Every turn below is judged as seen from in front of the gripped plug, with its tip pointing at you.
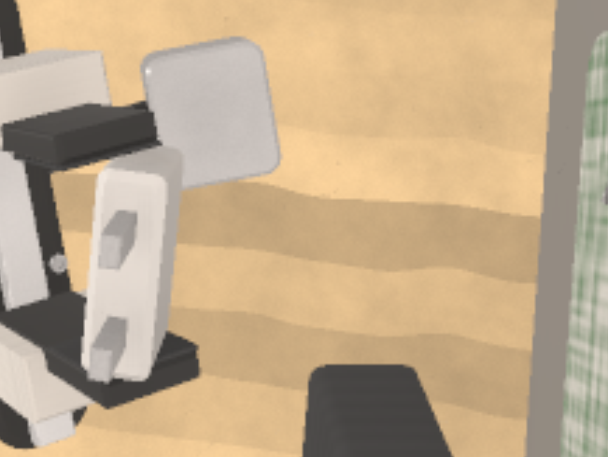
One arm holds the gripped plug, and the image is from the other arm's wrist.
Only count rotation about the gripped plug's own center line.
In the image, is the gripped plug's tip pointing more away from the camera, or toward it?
Toward
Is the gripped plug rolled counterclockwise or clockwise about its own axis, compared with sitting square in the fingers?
Clockwise
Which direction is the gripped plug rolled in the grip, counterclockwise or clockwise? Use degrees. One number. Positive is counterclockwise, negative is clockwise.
-15
